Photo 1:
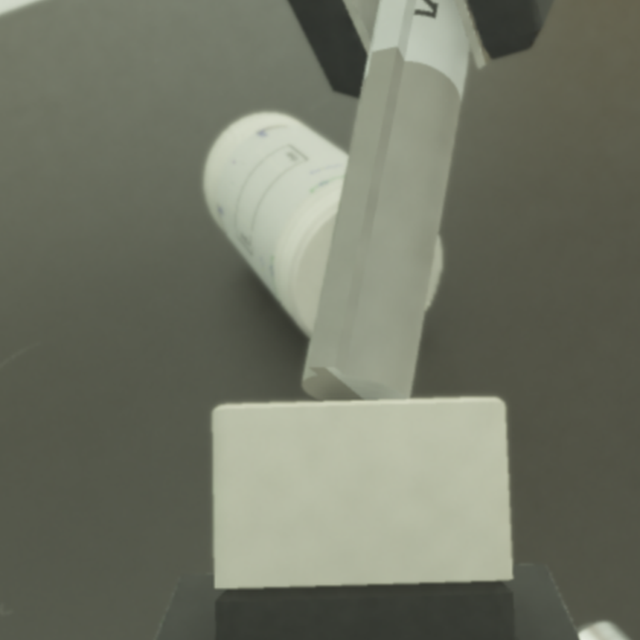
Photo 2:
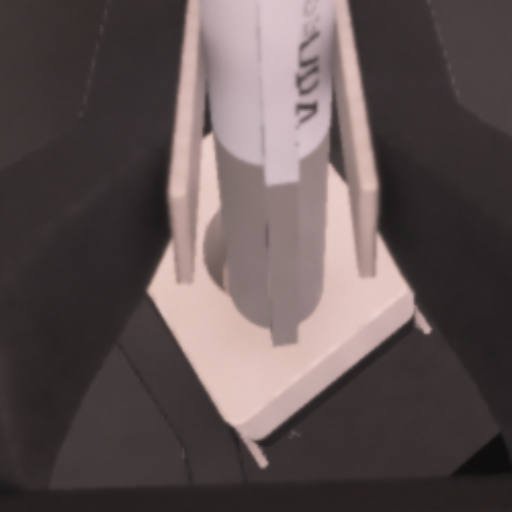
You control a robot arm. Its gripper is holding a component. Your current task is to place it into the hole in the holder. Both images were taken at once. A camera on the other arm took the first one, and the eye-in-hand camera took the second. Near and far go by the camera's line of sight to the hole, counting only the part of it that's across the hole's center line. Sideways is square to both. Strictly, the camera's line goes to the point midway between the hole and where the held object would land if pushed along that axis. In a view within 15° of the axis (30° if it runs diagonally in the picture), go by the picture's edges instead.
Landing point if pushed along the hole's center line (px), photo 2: (278, 286)
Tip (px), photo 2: (276, 281)
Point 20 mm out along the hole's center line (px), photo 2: (224, 188)
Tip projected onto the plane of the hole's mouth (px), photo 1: (355, 418)
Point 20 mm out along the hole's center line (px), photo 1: (353, 233)

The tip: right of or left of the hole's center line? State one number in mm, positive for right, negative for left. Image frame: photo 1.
0
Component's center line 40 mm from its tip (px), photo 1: (424, 29)

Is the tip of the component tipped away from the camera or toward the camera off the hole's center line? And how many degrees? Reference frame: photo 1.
Toward, 6.5 degrees

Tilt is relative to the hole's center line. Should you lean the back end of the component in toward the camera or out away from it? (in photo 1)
toward
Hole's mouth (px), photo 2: (253, 244)
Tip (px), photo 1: (355, 395)

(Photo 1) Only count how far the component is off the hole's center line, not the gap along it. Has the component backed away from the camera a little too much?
No

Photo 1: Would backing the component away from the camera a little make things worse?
No

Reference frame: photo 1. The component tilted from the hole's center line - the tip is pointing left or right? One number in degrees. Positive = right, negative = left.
-11.8

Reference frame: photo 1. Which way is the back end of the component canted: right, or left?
It's canted right.
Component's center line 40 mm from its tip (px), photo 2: (268, 52)
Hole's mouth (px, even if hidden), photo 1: (359, 427)

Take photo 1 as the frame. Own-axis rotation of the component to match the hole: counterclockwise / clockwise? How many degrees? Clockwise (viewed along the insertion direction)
Counterclockwise, 26.1 degrees

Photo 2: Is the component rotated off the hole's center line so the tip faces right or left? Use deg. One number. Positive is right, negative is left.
-10.9

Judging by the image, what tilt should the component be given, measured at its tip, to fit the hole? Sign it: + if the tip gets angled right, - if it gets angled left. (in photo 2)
10.9°

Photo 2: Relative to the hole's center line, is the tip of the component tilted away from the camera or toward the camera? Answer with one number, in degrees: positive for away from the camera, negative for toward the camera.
-7.8

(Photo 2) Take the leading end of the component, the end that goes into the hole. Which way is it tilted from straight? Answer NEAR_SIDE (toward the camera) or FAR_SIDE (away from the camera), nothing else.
NEAR_SIDE
